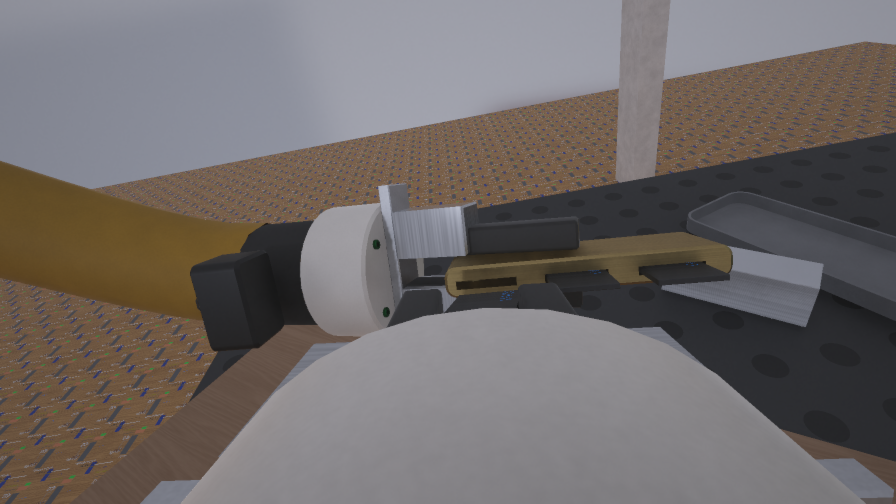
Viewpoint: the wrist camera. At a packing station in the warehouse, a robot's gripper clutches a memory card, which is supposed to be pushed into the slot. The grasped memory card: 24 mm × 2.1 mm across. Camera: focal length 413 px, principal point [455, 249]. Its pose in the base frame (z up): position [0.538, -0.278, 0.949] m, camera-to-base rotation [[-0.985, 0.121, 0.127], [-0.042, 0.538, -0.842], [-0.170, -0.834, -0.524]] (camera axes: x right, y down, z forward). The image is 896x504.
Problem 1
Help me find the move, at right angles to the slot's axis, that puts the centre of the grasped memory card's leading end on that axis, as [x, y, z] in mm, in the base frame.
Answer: [1.9, -0.3, 0.6]
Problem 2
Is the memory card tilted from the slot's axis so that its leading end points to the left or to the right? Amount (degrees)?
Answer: 6.2° right
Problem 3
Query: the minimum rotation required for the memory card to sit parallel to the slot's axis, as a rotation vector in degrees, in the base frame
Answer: [-4, -2, 5]
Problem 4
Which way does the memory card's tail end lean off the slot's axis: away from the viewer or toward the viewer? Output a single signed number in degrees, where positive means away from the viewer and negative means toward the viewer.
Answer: -2.5
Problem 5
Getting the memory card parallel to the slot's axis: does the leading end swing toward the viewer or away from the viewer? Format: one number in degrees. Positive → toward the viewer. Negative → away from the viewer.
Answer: 2.5
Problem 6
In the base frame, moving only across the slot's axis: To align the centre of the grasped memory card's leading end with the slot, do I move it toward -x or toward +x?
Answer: +x
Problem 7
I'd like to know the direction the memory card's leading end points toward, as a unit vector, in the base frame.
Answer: [-0.10, -0.89, -0.44]
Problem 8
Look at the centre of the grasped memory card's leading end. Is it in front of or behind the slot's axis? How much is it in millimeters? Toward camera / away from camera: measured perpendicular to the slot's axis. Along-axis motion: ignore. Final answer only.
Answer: 0.2 mm behind
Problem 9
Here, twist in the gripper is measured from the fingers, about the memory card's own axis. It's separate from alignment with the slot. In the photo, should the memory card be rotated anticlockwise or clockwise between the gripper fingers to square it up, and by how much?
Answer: It should be rotated 4.2° clockwise between the fingers.
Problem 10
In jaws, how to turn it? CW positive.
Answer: +4.2°
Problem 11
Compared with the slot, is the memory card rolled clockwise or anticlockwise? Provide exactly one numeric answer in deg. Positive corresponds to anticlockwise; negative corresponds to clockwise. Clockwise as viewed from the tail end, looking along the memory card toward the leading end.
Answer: 2.1
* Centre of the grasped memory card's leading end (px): [490, 294]
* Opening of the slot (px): [486, 283]
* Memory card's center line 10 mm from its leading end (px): [486, 301]
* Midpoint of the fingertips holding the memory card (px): [480, 310]
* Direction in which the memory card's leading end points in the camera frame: [0.21, -0.12, 0.97]
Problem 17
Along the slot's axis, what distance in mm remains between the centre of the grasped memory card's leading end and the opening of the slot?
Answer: Hard to tell from nearly end-on: roughly 0 to 19 mm. A side view would settle it.
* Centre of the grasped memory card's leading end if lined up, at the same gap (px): [484, 293]
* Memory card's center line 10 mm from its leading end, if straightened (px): [489, 302]
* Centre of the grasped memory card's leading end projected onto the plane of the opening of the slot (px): [490, 284]
